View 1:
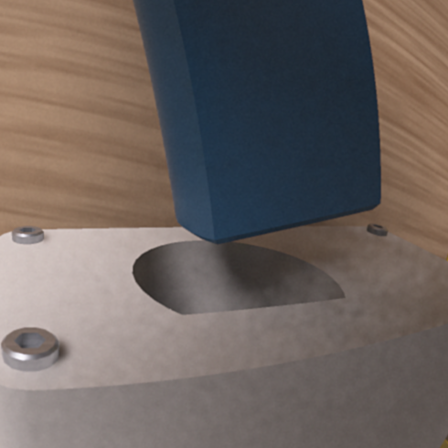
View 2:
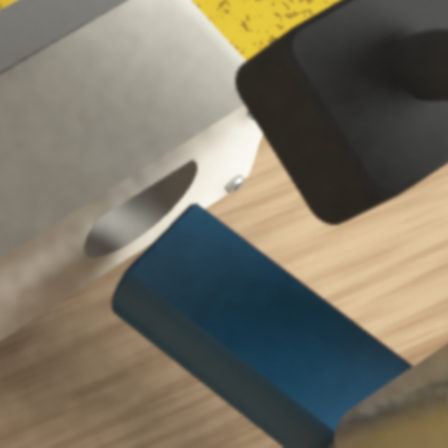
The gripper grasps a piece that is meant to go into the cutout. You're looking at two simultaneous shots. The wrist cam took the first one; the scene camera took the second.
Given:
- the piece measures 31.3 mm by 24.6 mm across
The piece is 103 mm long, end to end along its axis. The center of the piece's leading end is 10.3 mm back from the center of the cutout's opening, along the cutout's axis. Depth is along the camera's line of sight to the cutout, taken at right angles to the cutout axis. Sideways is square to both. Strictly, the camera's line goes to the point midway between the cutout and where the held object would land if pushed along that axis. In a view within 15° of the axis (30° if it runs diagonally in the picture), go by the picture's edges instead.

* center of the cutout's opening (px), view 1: [240, 276]
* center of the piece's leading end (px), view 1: [278, 209]
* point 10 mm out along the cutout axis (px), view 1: [251, 211]
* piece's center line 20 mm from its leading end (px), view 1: [262, 72]
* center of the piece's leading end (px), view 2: [151, 254]
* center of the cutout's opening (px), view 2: [141, 208]
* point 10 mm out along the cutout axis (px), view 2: [168, 241]
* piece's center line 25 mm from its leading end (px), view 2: [239, 322]
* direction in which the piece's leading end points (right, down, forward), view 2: [-0.76, -0.57, 0.31]
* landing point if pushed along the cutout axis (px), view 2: [123, 220]
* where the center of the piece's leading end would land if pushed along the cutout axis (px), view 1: [267, 273]
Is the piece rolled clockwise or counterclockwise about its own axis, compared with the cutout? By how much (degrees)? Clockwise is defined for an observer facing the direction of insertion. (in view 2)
8.5 degrees clockwise
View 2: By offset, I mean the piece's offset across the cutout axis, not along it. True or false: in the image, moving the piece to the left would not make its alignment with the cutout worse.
False
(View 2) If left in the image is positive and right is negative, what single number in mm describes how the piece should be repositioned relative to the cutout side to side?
-5 mm
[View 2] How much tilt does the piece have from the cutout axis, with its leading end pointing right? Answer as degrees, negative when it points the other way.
-12.7
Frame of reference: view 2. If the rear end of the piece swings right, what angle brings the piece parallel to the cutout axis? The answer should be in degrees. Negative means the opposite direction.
-12.7
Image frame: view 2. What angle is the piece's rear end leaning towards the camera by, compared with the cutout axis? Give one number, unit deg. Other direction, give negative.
-5.9
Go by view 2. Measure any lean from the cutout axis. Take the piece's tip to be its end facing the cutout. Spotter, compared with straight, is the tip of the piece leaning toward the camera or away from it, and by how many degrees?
Toward the camera, 5.9°
